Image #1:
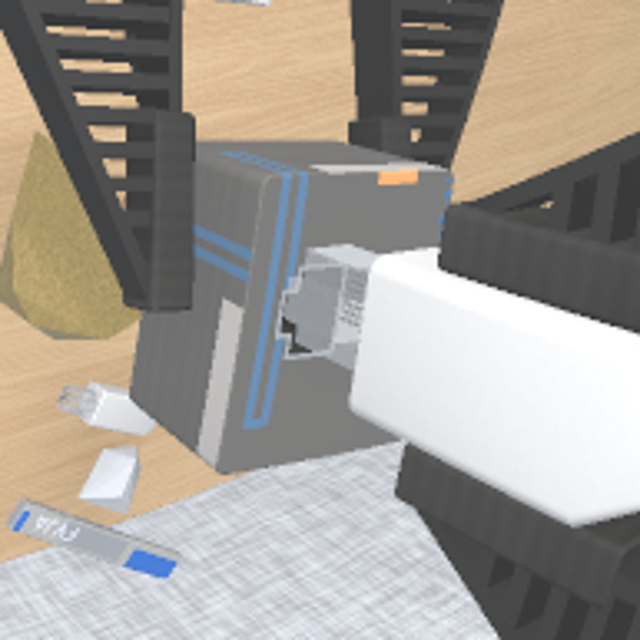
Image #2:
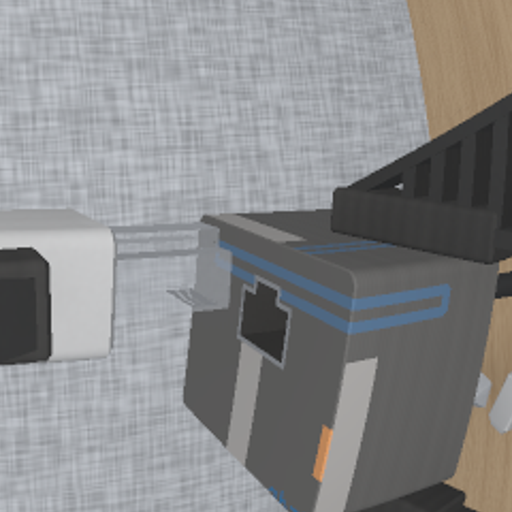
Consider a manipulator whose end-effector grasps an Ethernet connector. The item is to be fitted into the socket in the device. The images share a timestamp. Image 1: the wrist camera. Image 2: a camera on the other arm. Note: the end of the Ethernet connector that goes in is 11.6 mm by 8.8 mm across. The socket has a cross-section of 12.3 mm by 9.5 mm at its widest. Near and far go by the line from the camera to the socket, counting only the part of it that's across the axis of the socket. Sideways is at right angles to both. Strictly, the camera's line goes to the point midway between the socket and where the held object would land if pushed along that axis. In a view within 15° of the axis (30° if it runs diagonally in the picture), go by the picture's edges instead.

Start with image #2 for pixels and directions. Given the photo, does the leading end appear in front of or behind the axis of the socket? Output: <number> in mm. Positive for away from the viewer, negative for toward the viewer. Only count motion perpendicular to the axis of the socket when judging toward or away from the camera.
-10.5
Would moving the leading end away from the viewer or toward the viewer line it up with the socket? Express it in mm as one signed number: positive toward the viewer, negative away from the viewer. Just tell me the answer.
-10.5
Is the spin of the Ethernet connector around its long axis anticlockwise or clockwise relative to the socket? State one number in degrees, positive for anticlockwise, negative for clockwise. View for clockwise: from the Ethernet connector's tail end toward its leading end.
2
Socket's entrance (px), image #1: (316, 310)
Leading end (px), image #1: (321, 292)
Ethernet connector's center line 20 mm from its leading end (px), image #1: (435, 340)
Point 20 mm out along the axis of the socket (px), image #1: (412, 357)
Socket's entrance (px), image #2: (262, 324)
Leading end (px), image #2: (209, 269)
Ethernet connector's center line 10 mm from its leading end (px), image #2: (132, 275)
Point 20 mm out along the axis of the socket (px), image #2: (131, 337)
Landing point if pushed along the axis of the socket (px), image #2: (299, 262)
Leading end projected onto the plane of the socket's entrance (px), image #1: (260, 263)
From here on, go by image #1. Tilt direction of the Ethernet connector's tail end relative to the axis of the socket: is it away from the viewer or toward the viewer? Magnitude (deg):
1° away
